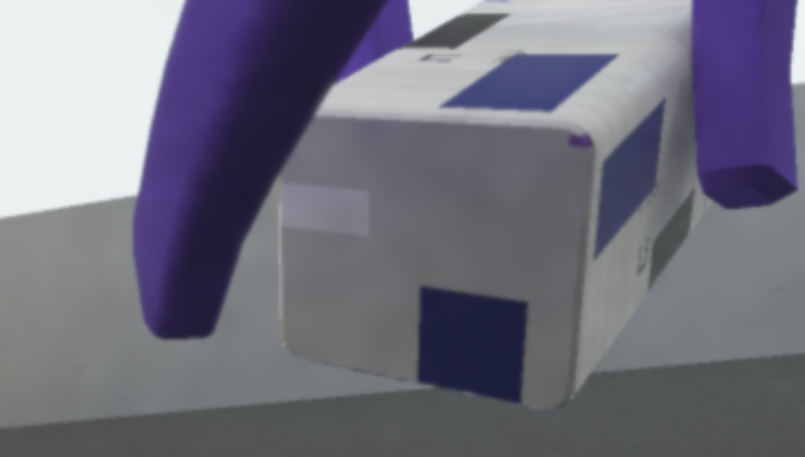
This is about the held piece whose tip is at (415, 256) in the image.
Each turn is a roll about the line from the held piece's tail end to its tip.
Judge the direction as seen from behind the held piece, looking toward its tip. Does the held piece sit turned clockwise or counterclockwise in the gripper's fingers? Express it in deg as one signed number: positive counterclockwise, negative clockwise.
14
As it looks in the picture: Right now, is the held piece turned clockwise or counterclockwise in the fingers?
Clockwise
